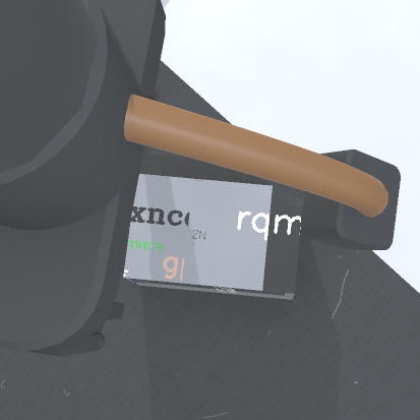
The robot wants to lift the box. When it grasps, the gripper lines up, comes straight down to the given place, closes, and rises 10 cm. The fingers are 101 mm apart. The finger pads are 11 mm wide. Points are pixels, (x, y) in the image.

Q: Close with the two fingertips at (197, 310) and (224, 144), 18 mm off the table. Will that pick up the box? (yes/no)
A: yes
